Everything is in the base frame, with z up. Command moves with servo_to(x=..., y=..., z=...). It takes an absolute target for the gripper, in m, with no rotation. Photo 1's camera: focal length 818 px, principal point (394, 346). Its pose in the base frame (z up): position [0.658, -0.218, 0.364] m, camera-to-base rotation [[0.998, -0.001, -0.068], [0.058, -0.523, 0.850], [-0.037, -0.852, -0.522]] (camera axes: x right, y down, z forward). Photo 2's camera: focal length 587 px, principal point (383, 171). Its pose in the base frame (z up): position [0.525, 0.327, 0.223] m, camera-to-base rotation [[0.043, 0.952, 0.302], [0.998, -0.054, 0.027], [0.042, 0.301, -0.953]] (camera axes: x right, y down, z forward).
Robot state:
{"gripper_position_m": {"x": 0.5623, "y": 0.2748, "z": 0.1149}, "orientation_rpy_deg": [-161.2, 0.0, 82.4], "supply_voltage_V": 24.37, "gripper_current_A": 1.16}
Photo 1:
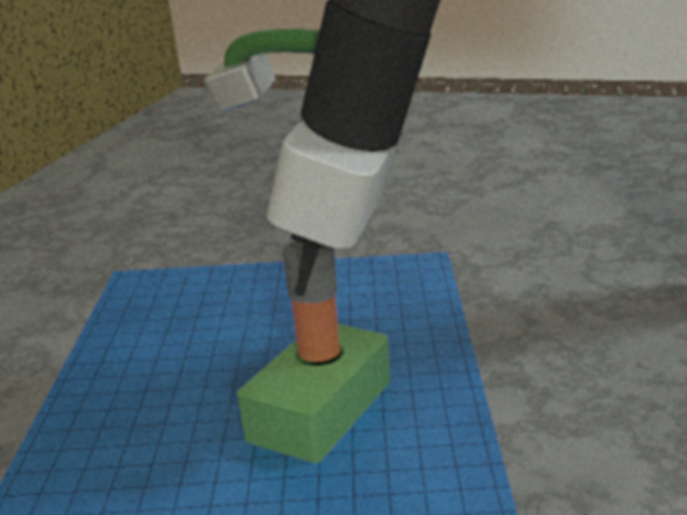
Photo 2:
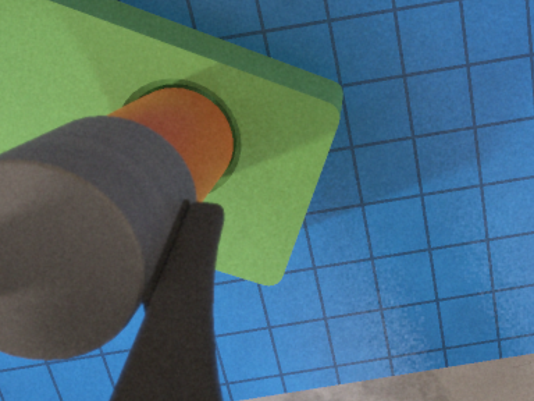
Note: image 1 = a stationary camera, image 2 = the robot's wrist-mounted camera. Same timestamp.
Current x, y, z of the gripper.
{"x": 0.5623, "y": 0.2748, "z": 0.1149}
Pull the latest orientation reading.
[-161.2, 0.0, 82.4]
